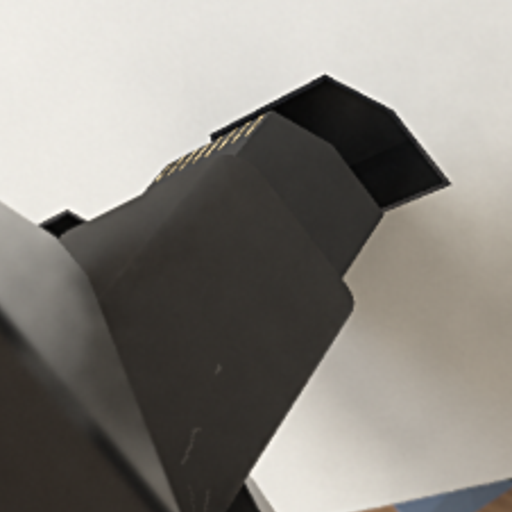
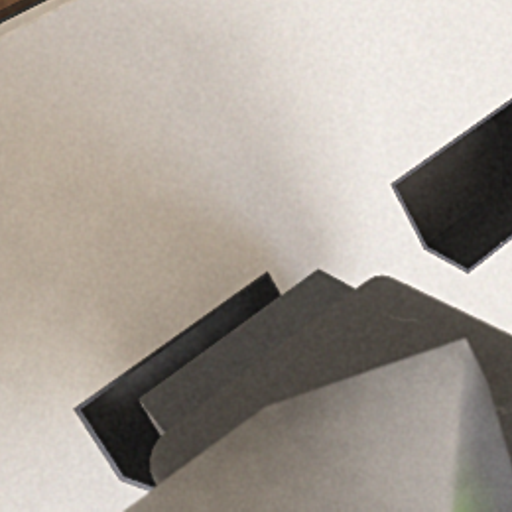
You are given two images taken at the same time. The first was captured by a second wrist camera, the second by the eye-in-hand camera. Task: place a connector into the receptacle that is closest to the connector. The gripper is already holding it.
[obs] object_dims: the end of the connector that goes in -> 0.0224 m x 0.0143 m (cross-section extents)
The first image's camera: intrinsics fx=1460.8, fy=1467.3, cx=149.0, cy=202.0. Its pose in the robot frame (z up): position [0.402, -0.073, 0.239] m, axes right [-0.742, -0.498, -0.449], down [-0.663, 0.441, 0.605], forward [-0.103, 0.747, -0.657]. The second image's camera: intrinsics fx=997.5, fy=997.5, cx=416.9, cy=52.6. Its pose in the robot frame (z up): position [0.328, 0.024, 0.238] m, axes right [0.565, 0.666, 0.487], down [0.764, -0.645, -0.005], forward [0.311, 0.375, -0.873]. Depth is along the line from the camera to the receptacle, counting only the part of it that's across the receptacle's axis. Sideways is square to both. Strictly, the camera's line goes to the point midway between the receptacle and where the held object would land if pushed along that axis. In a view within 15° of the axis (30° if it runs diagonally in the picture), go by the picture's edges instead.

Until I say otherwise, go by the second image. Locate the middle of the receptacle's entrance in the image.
[210, 394]

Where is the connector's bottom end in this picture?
[262, 382]

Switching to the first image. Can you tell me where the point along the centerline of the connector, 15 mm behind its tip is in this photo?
[191, 283]

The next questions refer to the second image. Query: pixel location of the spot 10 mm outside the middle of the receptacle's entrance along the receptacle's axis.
[241, 424]

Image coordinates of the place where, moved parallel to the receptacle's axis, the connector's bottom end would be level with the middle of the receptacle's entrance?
[251, 374]

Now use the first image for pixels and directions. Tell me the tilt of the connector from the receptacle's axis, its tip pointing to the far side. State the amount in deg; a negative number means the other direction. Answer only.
+1

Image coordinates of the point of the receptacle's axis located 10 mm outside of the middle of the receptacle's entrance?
[273, 226]

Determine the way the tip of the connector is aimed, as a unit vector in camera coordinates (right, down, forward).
[0.48, -0.56, 0.67]

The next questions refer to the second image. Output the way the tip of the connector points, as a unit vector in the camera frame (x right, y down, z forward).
[-0.51, -0.04, 0.86]

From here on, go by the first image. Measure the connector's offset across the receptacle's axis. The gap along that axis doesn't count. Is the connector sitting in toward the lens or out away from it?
out

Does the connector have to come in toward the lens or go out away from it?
in

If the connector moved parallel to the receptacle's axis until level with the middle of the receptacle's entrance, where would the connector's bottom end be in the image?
[274, 172]

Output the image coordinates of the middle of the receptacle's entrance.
[313, 164]

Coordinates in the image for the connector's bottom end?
[261, 192]
